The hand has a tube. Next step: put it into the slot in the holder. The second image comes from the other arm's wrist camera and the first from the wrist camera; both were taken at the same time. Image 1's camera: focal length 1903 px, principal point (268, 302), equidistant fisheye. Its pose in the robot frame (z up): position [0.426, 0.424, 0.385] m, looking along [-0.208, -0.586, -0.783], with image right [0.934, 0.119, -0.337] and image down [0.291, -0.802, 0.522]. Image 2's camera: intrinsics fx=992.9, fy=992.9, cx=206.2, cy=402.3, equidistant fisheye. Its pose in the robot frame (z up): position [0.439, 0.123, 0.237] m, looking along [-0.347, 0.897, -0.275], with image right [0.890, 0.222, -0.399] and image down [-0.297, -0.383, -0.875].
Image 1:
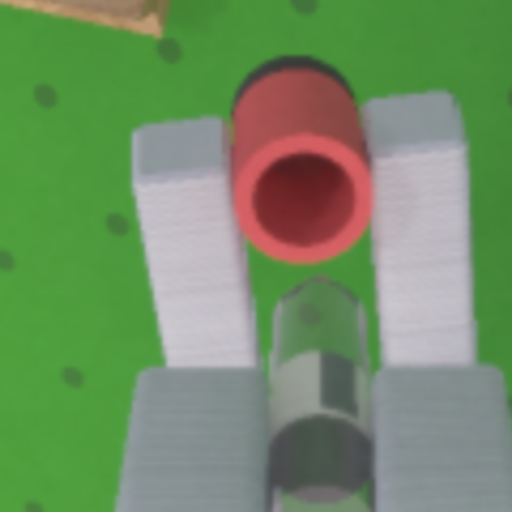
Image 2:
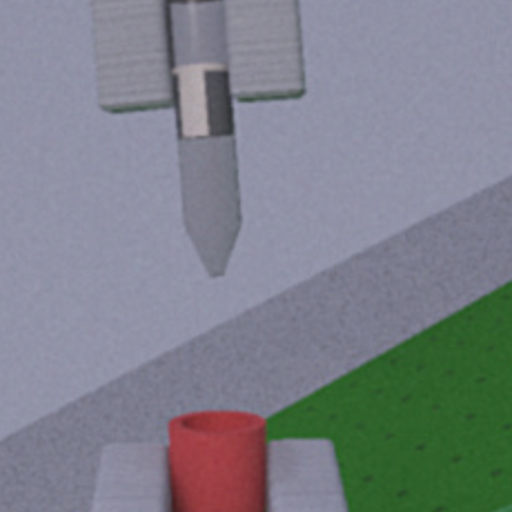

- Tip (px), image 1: (319, 284)
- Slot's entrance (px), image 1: (304, 199)
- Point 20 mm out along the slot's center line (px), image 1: (311, 267)
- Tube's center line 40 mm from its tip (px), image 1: (320, 467)
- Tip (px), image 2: (216, 275)
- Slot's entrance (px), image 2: (216, 422)
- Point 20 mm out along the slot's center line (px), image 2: (214, 317)
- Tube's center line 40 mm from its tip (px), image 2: (200, 59)
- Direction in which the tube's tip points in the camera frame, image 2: [0.08, 0.97, 0.23]
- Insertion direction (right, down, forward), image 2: [0.03, 0.97, 0.24]
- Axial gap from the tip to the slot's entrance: 27.5 mm
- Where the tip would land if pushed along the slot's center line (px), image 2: (220, 420)
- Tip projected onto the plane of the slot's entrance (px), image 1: (308, 189)
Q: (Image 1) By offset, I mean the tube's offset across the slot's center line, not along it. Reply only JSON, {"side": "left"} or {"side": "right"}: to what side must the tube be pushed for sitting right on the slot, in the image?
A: {"side": "left"}
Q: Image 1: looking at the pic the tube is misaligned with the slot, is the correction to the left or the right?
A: to the left
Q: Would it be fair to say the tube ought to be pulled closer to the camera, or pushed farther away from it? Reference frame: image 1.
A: pushed
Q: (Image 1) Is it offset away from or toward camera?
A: Toward
